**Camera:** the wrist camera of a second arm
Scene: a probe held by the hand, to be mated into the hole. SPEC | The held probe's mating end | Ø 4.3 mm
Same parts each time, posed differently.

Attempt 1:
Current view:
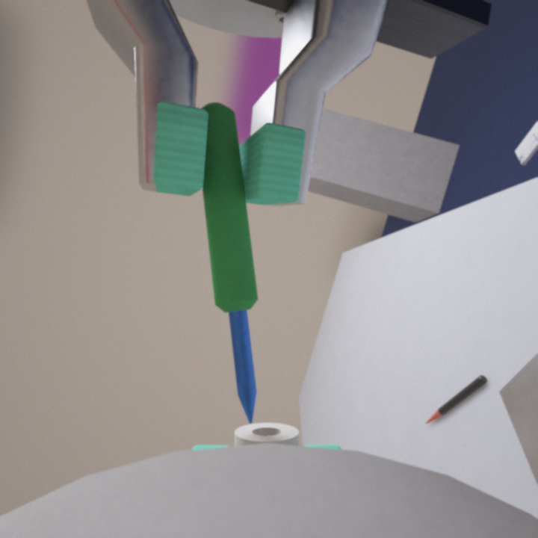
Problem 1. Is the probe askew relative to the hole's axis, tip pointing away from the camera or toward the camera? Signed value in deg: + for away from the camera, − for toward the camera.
3
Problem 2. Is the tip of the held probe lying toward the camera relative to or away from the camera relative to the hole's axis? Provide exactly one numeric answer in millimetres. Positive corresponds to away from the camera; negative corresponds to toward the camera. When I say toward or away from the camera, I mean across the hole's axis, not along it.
-1.2
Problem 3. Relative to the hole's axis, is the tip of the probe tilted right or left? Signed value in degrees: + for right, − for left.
7
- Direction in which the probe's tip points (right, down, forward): [0.13, 0.98, -0.13]

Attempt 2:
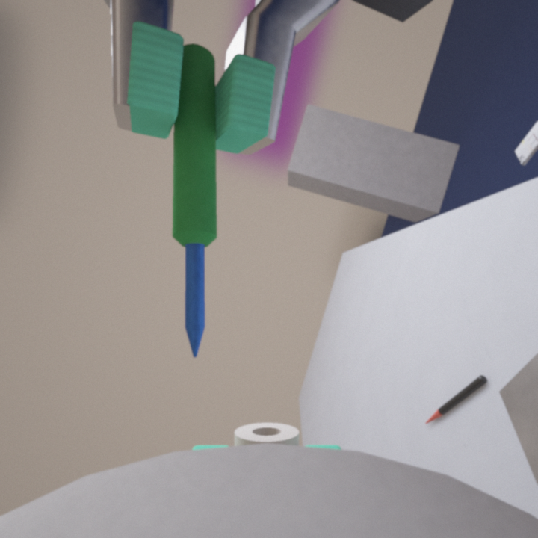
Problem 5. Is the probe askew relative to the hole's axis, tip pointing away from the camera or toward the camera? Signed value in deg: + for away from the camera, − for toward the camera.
0
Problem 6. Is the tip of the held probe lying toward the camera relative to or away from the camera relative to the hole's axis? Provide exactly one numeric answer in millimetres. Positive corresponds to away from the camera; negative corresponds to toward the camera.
-4.2
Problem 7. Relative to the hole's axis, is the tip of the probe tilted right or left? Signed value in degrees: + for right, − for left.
2
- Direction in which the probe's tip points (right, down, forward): [0.04, 0.98, -0.17]

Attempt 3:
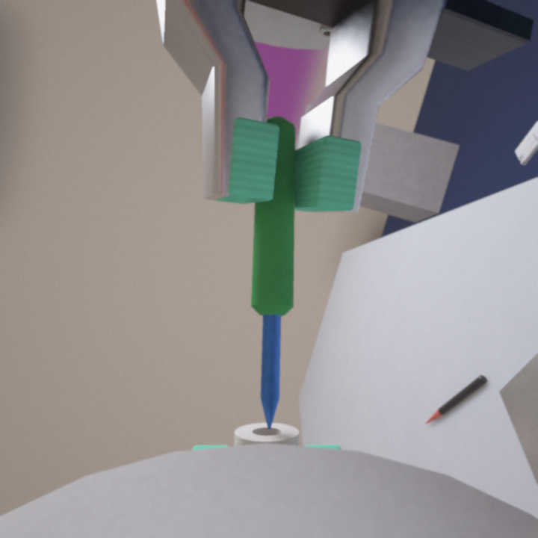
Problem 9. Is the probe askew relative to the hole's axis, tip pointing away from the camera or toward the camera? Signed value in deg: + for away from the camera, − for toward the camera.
-1
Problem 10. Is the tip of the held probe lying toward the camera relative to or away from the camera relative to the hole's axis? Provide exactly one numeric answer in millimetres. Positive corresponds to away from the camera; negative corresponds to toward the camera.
-1.6
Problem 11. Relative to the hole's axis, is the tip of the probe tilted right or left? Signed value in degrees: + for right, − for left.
-2
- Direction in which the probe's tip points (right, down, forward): [-0.03, 0.98, -0.20]

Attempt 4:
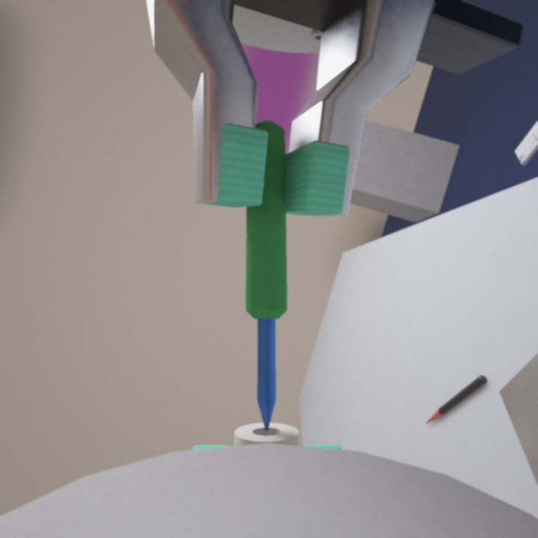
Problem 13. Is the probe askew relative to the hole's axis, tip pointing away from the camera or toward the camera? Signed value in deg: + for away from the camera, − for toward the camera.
0
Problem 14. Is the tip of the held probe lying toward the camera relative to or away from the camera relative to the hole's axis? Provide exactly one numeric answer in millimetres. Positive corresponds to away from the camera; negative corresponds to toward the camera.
0.0
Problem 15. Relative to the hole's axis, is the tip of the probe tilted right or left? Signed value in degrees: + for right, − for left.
0
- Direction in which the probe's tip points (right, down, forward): [0.00, 0.98, -0.18]

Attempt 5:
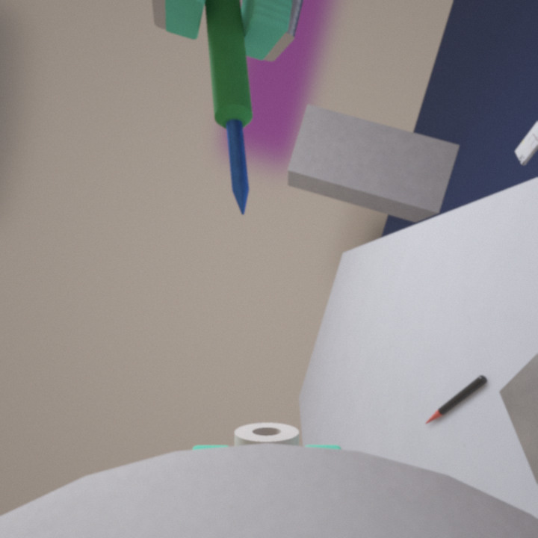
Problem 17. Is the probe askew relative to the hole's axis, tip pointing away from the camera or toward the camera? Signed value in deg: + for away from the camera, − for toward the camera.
-1
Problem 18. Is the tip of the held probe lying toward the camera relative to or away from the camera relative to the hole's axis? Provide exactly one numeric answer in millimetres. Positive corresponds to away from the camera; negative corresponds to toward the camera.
-1.1
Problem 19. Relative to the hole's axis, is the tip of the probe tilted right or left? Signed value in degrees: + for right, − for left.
6
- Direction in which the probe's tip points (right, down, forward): [0.11, 0.98, -0.19]

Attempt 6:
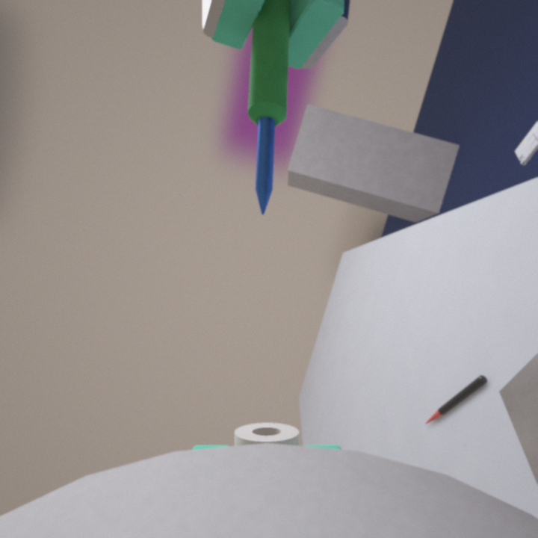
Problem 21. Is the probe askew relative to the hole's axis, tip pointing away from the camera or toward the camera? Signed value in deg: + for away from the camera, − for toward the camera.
1
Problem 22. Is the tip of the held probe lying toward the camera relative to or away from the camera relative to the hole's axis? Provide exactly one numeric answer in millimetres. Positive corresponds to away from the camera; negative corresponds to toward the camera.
-2.0
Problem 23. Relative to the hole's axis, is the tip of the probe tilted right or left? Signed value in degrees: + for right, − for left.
-2
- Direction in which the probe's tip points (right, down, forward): [-0.04, 0.98, -0.17]

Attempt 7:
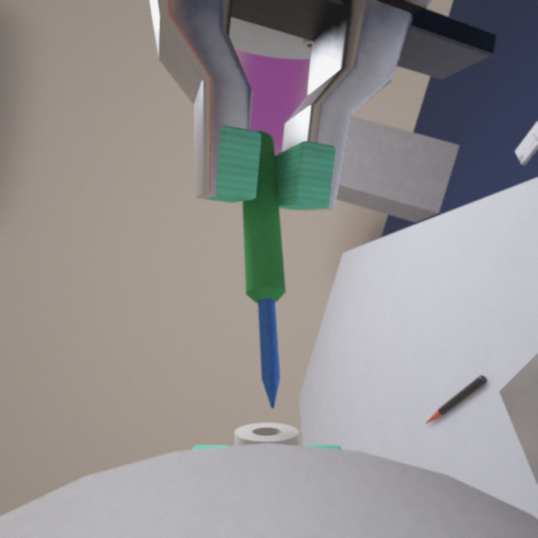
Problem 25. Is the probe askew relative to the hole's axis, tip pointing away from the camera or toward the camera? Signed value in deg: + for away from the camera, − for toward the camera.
-9
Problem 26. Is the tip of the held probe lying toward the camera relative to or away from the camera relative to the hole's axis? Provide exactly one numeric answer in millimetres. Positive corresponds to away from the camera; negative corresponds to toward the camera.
-1.0
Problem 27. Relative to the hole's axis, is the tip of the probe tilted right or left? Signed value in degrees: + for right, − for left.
3
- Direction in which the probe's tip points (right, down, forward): [0.06, 0.94, -0.34]

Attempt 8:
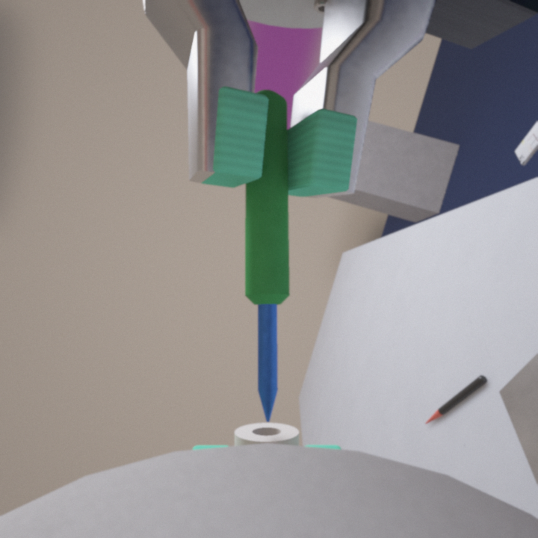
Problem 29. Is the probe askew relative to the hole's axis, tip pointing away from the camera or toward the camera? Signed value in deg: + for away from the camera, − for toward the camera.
2
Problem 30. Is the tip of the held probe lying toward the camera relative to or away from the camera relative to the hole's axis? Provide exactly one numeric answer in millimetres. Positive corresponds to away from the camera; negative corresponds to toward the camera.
-4.4
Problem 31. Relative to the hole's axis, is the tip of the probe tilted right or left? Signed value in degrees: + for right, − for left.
0
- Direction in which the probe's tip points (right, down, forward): [0.01, 0.99, -0.14]
